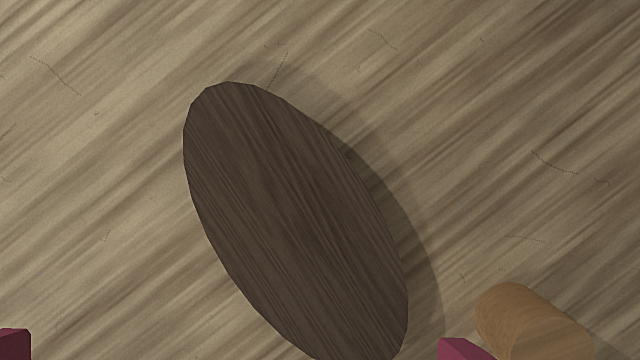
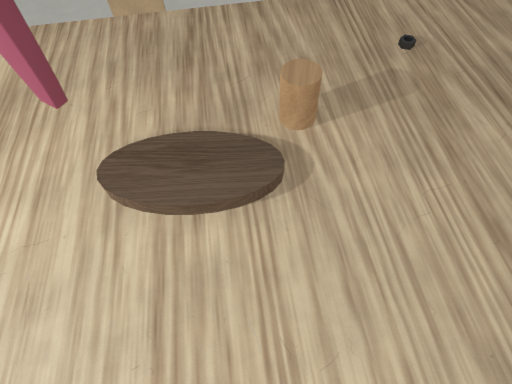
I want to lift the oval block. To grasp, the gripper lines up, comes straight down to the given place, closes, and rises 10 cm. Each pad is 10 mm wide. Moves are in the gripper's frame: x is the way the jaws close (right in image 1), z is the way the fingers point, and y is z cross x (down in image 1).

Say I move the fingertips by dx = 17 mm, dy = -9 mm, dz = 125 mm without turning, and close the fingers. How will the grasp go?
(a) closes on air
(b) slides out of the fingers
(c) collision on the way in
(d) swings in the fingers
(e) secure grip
a

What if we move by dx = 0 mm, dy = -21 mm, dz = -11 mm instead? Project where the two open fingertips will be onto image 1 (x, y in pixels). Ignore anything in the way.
(6, 277) and (451, 288)

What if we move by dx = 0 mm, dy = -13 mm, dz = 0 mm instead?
(29, 300) and (440, 309)

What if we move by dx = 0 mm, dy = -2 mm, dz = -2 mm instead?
(26, 344) and (439, 352)

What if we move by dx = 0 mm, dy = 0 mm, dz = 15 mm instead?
(58, 326) and (424, 334)
